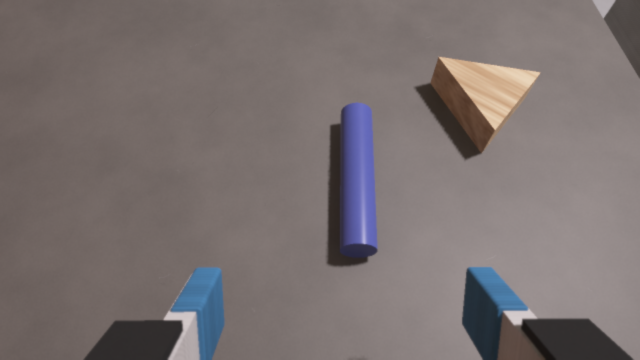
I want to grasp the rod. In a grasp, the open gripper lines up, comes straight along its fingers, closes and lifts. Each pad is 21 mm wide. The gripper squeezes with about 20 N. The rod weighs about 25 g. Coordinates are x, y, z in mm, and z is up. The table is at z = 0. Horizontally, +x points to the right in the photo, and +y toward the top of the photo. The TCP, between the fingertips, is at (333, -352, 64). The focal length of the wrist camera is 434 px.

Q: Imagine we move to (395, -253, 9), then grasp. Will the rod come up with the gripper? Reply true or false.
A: false

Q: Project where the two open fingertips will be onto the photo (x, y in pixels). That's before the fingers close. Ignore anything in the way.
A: (364, 157) and (512, 157)

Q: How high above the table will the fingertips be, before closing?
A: 9 mm
